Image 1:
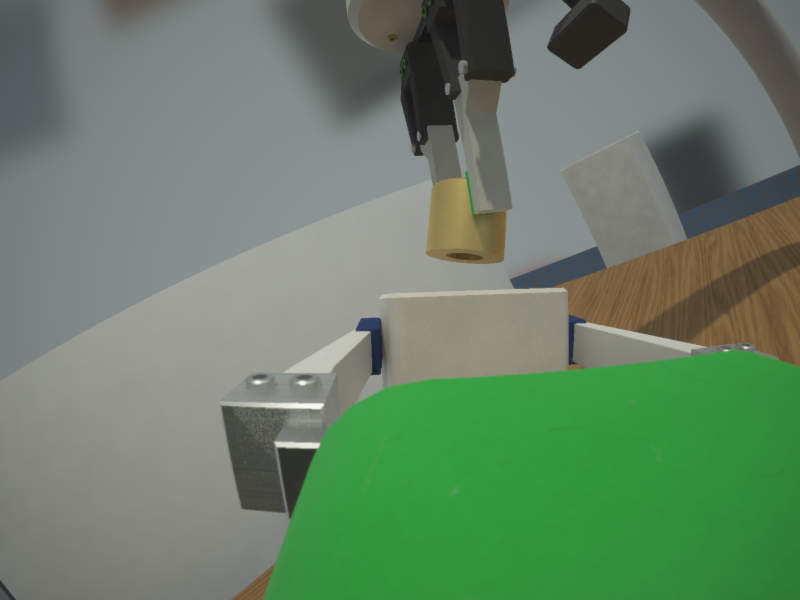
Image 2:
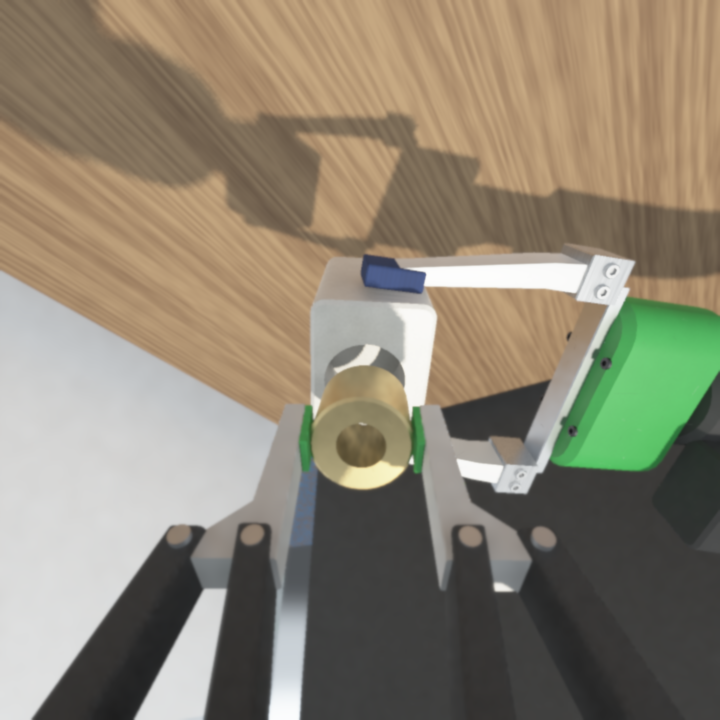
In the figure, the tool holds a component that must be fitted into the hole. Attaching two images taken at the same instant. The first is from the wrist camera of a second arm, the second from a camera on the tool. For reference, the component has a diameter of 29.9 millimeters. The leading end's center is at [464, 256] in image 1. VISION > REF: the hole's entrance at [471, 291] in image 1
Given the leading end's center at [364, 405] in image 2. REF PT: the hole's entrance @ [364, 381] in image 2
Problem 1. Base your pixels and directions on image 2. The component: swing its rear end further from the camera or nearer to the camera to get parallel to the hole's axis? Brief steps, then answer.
If it were straight, the component would be seen about 34° from end-on
It's seen about 25° from end-on
Its rear end leans 34 - 25 = 9° nearer to the camera, so its leading end points further from the camera
Answer: further
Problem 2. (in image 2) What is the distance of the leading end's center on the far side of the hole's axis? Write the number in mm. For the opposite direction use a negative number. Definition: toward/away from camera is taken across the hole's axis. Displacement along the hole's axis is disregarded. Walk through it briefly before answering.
Image 2: leading end at [364, 405], hole at [364, 381]
Image 1: leading end at [464, 256], hole at [471, 291]
Let g be the gap along the axis, d the offset away from image 2's camera, and s the offset to the right in image 2
s ≈ 0.0 mm
In image 2 it looks 8.4 mm out along the axis: 0.51 g + 0.86 d = 8.4
In image 1 it looks 13.2 mm out along the axis: 1.0 g + 0.01 s = 13.2
Solving: g = 13.2 mm, d = 1.9 mm
Answer: 1.9
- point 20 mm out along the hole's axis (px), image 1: [468, 239]
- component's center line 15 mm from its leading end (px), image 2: [362, 426]
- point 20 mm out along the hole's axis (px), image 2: [364, 412]
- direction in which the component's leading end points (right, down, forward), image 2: [0.04, -0.32, 0.95]
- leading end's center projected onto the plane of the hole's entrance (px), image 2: [364, 386]
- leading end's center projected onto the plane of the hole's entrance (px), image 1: [466, 291]
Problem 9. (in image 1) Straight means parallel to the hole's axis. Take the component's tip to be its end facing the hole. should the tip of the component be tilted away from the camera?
yes
